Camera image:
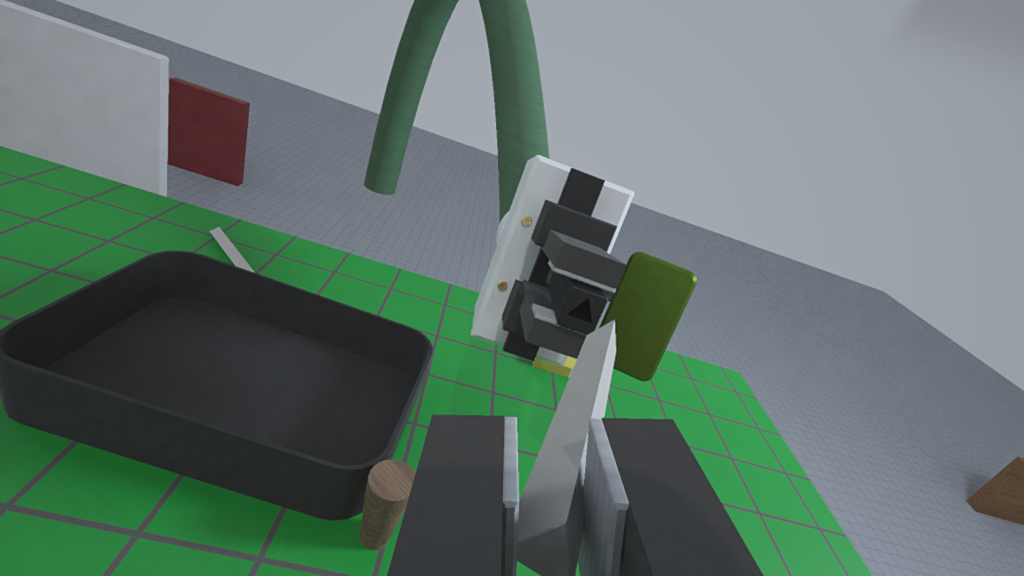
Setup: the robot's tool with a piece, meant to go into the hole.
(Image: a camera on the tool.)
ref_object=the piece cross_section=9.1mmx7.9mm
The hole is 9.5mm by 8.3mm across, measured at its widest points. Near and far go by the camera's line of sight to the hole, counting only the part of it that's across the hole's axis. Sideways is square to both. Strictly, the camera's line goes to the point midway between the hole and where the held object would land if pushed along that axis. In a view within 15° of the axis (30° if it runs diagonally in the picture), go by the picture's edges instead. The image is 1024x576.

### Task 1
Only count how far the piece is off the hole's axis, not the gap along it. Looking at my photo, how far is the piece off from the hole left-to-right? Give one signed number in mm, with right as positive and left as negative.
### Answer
+3 mm
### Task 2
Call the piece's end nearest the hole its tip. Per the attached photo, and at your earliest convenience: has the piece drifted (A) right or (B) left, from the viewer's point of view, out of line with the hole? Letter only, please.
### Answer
A
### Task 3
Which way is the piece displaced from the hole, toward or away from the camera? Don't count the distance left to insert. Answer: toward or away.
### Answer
toward
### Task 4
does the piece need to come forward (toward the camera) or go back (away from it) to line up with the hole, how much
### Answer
back, 2 mm
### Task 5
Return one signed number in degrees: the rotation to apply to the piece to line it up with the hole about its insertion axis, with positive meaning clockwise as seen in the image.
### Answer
-4
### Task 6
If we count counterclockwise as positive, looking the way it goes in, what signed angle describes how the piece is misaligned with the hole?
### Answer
-4°
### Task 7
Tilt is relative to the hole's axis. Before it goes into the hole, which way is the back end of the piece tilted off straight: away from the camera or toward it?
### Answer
The back end is tilted 12° toward the camera.
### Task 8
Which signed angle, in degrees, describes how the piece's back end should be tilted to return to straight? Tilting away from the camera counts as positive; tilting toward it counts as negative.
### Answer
+12°
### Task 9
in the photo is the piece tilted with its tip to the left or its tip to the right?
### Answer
right
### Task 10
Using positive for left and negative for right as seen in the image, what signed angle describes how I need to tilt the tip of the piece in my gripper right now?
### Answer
11°
